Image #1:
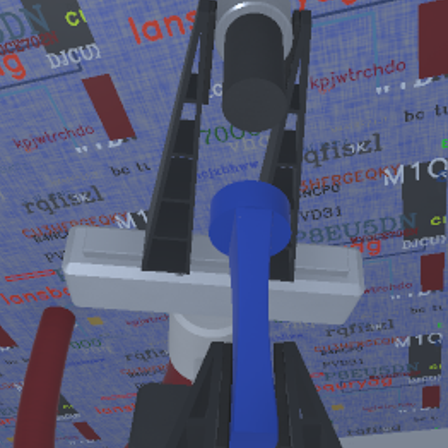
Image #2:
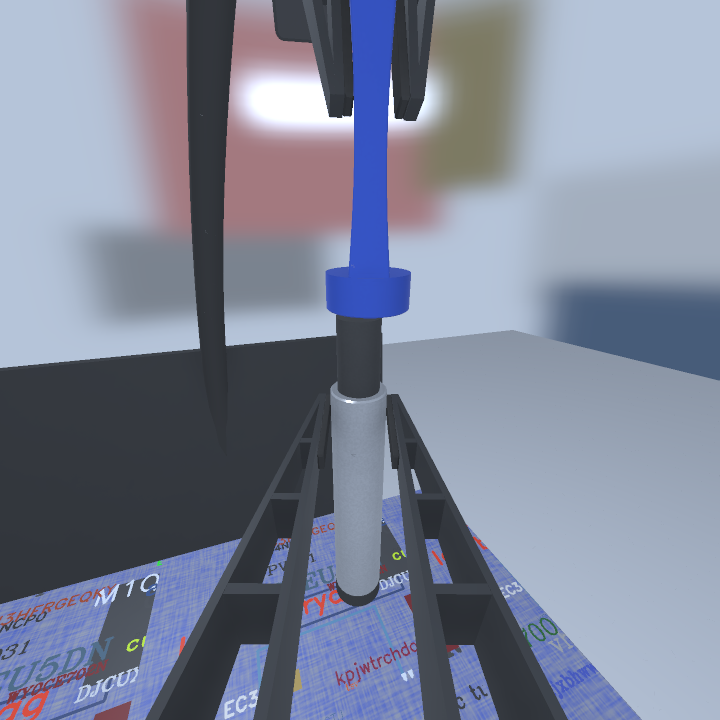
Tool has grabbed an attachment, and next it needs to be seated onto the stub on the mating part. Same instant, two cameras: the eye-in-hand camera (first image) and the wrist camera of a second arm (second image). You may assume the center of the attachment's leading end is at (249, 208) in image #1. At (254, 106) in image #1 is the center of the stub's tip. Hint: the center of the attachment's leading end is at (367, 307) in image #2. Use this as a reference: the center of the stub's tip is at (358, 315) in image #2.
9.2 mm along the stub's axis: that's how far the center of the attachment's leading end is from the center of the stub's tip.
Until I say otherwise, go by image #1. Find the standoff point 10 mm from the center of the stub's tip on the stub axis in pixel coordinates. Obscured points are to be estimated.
(254, 134)
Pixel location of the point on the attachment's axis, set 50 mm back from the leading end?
(250, 377)
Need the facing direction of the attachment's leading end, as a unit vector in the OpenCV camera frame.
[0.01, -0.81, 0.58]
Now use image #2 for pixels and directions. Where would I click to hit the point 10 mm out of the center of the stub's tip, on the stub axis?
(359, 286)
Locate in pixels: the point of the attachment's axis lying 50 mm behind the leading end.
(371, 67)
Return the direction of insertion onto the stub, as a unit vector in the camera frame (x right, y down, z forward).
[-0.01, 0.92, 0.38]
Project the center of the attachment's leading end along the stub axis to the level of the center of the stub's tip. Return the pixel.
(367, 340)
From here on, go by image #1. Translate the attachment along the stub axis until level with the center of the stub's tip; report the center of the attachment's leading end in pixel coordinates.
(249, 183)
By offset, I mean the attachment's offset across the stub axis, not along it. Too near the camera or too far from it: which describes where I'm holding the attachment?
Too far from it.
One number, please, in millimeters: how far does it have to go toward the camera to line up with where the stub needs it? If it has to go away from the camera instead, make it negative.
+25.8 mm
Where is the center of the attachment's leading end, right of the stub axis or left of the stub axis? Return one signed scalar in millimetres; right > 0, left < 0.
-1.2
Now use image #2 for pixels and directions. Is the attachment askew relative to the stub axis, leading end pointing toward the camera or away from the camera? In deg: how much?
0°
